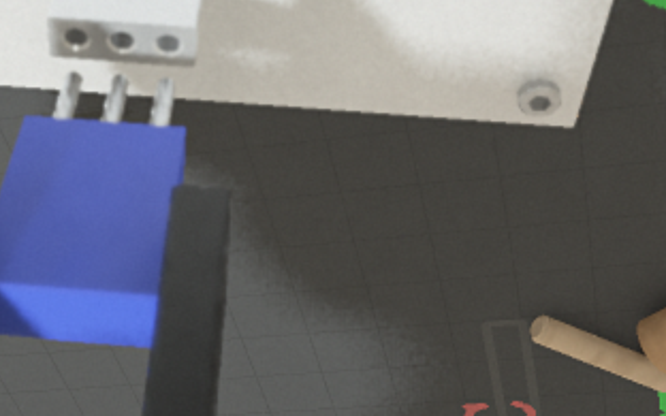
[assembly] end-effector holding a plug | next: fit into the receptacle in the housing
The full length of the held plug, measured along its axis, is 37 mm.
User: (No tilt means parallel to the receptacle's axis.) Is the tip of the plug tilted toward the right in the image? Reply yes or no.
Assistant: yes

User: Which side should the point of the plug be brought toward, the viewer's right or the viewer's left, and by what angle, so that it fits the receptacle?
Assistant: The viewer's left, 2°

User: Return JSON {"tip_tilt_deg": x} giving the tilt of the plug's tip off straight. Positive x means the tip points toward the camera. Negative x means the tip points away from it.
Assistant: {"tip_tilt_deg": -11}

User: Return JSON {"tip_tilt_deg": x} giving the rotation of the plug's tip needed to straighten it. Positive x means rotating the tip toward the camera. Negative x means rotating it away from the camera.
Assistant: {"tip_tilt_deg": 11}

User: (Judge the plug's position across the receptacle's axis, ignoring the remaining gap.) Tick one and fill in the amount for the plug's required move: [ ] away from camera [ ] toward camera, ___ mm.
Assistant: Toward camera, 2.9 mm

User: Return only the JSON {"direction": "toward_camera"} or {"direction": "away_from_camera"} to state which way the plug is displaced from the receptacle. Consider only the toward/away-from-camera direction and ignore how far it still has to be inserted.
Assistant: {"direction": "away_from_camera"}
